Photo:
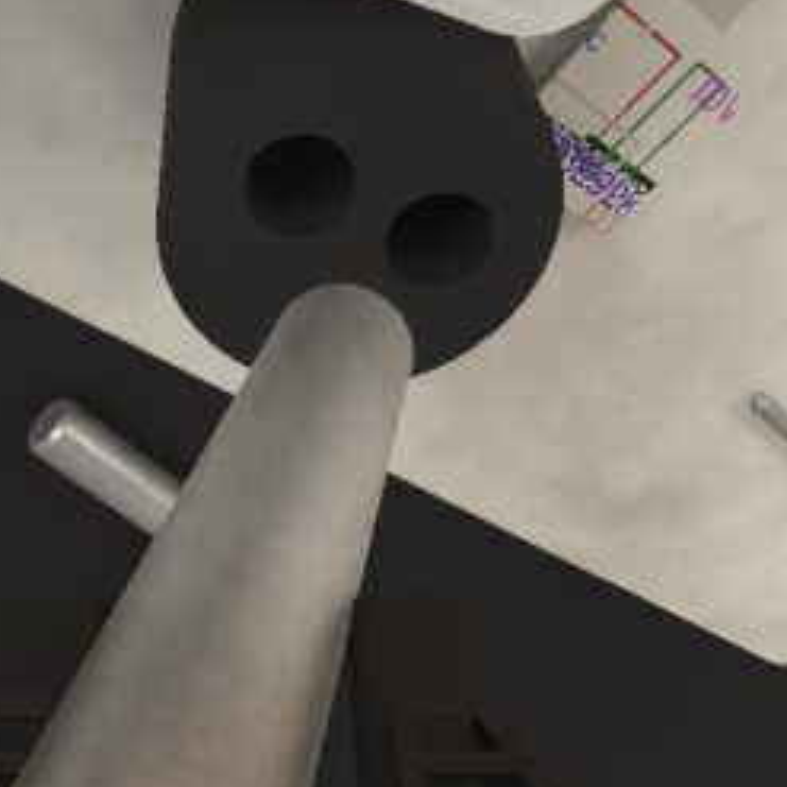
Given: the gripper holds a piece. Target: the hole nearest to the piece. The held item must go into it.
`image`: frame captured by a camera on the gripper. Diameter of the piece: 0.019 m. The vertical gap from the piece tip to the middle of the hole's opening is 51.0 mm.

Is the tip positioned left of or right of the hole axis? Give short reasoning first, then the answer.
Tip at [343, 348], hole at [300, 188]
Gap along the axis ≈ 51.0 mm
Pushed straight in, it lands at [321, 153]
Its miss has a component of 24.5 px right
Scale that way ≈ 5.95 px/mm
Offset = 24.5 / 5.95 = 4.1 mm
So: Right
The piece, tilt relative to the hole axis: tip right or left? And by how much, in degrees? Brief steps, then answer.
Tip at [343, 348]
50 mm back along its center line: [265, 545]
If it were straight, that would be at [378, 658]
The difference has a component of 98.4 px left
At about 10.15 px/mm, that's 98.4 / 10.15 = 9.7 mm
Its rear end leans asin(9.7 / 50) = 11° that way, so its tip points right
So: Right, 11°
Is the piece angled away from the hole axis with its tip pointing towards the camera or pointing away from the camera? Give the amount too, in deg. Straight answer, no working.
Away, 19°
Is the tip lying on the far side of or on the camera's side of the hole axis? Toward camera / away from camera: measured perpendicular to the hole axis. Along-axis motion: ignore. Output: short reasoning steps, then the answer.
Tip at [343, 348], hole at [300, 188]
Gap along the axis ≈ 51.0 mm
Pushed straight in, it lands at [321, 153]
Its miss has a component of 31.8 px towards the camera
Scale that way ≈ 5.44 px/mm
Offset = 31.8 / 5.44 = 5.8 mm
So: Camera's side
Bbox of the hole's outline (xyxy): [243, 134, 356, 237]
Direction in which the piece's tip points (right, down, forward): [0.24, -0.53, 0.81]
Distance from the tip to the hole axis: 7.2 mm
